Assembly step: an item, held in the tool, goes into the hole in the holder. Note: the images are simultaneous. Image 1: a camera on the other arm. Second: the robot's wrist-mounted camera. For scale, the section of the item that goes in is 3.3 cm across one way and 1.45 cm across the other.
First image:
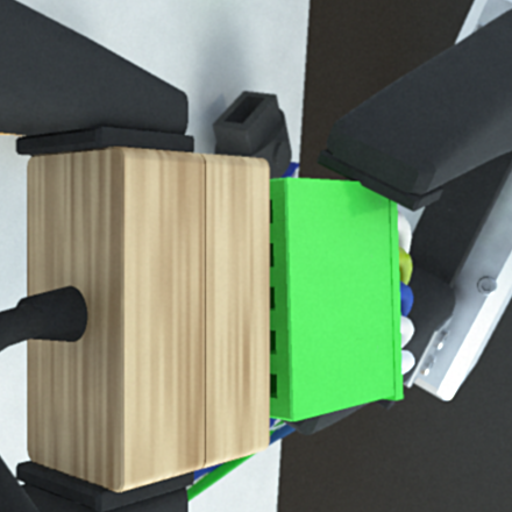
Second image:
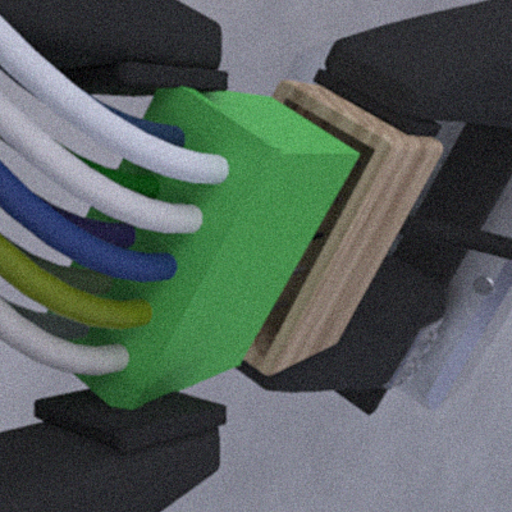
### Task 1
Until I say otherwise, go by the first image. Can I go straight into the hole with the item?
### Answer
Yes. It's lined up and straight, so slide it straight in.
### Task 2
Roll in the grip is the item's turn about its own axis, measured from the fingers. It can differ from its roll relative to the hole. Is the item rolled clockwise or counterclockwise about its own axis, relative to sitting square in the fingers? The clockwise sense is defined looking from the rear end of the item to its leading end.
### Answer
Clockwise
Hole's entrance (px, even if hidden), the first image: [218, 300]
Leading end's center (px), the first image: [250, 297]
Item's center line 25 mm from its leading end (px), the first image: [355, 288]
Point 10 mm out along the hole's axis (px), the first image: [268, 295]
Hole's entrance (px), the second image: [275, 229]
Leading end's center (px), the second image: [255, 232]
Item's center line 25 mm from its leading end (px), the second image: [152, 249]
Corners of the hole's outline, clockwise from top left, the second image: [286, 97], [375, 149], [264, 358], [184, 300]
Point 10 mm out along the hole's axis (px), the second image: [241, 234]
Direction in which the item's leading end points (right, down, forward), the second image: [0.44, -0.04, 0.90]
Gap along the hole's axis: 6.1 mm
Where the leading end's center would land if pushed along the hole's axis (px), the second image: [275, 229]
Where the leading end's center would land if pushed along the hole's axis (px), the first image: [219, 300]
